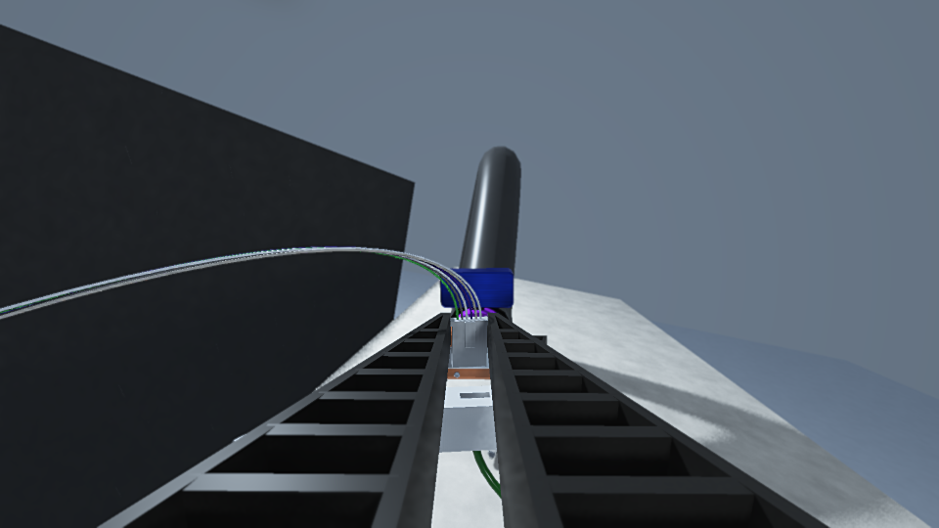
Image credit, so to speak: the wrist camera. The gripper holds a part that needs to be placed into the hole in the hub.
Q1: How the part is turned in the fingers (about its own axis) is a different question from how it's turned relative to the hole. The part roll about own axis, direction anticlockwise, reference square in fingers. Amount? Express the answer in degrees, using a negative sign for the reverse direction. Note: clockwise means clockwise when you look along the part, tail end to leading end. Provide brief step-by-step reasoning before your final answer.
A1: Across its leading end, its midline runs from (451, 366) to (485, 364)
Square in the fingers, that would run from (451, 364) to (485, 365)
So it's rolled about 8° anticlockwise
=> 8
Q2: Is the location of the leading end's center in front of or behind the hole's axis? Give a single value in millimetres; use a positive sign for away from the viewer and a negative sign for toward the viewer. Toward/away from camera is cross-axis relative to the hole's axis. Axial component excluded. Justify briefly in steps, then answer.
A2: Leading end at (468, 365), hole at (475, 395)
Gap along the axis ≈ 25.9 mm
Pushed straight in, it lands at (468, 418)
Its miss has a component of 22.9 px toward the viewer
Scale that way ≈ 1.23 px/mm
Offset = 22.9 / 1.23 = 18.6 mm
=> -18.6
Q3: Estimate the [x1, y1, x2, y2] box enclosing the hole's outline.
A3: [459, 392, 490, 398]
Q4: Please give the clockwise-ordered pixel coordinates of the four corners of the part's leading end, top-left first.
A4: (451, 363), (484, 361), (486, 366), (452, 368)
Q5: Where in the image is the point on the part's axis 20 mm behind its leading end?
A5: (469, 321)
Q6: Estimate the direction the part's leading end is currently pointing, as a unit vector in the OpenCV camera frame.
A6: [-0.01, 0.98, 0.18]
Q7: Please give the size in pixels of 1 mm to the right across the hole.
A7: 2.0
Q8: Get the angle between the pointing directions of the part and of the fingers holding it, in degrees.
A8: 90°
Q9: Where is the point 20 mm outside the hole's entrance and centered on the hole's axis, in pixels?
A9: (475, 358)
